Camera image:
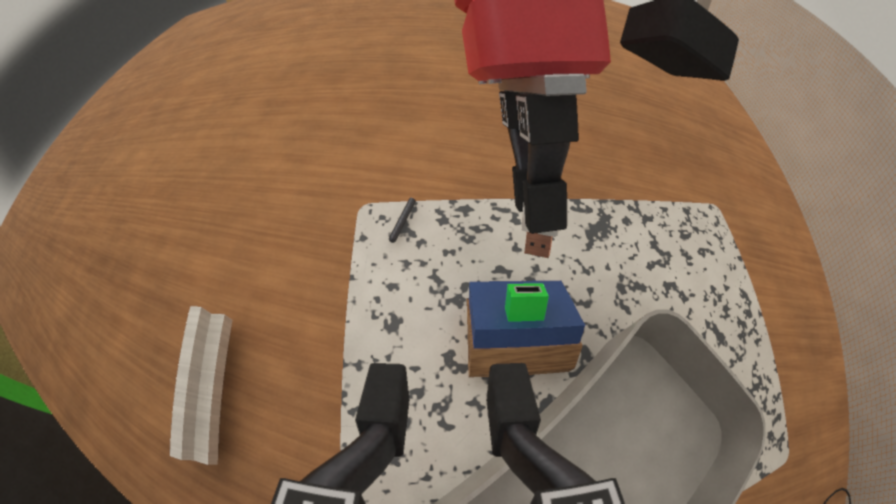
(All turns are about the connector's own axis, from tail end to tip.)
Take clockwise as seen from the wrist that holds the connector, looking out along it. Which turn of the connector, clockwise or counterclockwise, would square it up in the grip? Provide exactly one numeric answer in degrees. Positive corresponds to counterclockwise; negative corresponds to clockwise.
25
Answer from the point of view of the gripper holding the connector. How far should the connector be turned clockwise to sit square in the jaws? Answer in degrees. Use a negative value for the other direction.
-25
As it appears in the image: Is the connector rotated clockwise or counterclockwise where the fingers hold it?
clockwise
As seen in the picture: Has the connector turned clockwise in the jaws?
yes
